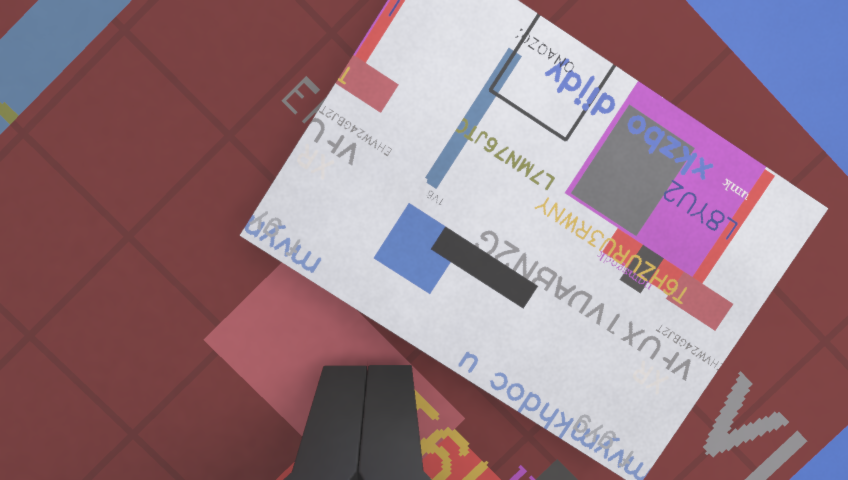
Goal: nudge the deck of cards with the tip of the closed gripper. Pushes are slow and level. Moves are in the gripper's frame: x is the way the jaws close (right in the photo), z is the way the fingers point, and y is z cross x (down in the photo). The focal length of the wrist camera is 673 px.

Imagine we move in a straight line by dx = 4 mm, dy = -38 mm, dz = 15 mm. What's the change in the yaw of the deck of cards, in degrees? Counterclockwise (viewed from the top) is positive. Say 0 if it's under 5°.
-29

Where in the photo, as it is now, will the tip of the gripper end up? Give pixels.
(384, 210)

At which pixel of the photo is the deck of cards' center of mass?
(527, 219)

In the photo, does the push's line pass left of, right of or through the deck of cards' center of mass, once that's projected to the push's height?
Left of it
